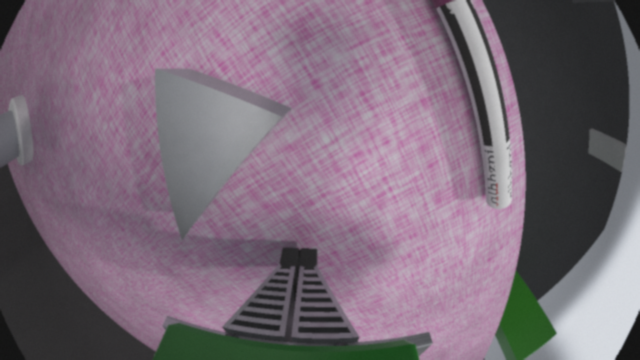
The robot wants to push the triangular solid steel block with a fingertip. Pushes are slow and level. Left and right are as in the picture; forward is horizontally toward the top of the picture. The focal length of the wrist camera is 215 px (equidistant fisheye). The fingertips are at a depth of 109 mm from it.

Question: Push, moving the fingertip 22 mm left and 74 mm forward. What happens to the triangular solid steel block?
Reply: It slides, and turns counterclockwise by about 30° (seen from above).

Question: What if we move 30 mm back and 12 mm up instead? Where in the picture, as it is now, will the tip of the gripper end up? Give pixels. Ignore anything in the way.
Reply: (302, 307)

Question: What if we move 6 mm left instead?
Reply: (290, 260)

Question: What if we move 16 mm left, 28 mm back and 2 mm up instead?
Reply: (277, 292)

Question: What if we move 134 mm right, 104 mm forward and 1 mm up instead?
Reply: (545, 88)

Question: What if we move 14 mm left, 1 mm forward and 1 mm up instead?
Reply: (274, 260)
